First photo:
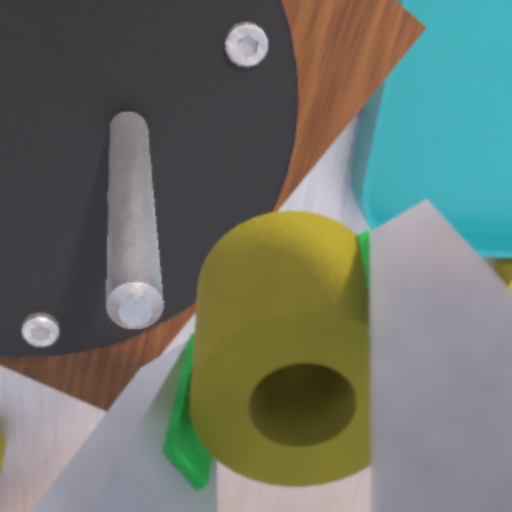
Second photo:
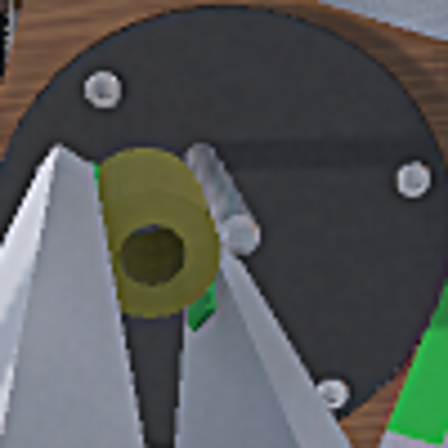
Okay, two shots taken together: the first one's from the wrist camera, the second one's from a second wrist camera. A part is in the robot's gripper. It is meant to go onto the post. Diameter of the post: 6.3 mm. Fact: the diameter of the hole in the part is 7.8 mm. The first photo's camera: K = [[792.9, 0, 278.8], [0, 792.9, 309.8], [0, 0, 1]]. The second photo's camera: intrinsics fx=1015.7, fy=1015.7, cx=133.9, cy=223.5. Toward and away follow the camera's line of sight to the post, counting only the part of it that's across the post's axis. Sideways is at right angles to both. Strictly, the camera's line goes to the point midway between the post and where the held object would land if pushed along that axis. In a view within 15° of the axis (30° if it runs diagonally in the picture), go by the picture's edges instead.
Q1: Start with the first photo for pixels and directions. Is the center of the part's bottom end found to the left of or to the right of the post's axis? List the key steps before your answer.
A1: Leading end at (289, 291), post at (135, 312)
Gap along the axis ≈ 15.5 mm
Pushed straight on, it lands at (262, 213)
Its miss has a component of 142.0 px to the right
Scale that way ≈ 9.37 px/mm
Offset = 142.0 / 9.37 = 15.2 mm
Final answer: right
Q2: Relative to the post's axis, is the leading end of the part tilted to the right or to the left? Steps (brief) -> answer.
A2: Leading end at (289, 291)
10 mm back along its center line: (297, 358)
If it were straight, that would be at (312, 359)
The difference has a component of 14.7 px to the left
At about 12.71 px/mm, that's 14.7 / 12.71 = 1.2 mm
Its tail end leans asin(1.2 / 10) = 7° that way, so its leading end points to the right
Final answer: right
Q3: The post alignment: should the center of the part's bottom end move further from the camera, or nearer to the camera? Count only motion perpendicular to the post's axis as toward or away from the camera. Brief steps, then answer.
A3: The first photo: leading end at (289, 291), post at (135, 312)
The second photo: leading end at (142, 206), post at (240, 237)
Let g be the gap along the axis, d the offset away from the first photo's camera, and s the offset to the right in the first photo
s ≈ 15.2 mm
In the first photo it looks -1.4 mm out along the axis: 0.55 g + 0.82 d - 0.13 s = -1.4
In the second photo it looks -9.6 mm across the axis (right is positive): 1.0 d + 0.01 s = -9.6
Solving: g = 15.6 mm, d = -9.8 mm
Final answer: further
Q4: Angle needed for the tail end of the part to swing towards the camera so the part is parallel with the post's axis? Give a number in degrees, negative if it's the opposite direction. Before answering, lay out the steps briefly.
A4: Leading end at (289, 291)
10 mm back along its center line: (297, 358)
If it were straight, that would be at (312, 359)
The difference has a component of 2.7 px nearer to the camera
At about 10.04 px/mm, that's 2.7 / 10.04 = 0.3 mm
Its tail end leans asin(0.3 / 10) = 2° that way, so its leading end points further from the camera
Final answer: -2
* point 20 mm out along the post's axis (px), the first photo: (139, 436)
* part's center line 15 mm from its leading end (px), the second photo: (152, 253)
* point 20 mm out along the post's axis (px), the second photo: (262, 282)
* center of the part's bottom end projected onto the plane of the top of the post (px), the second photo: (136, 178)
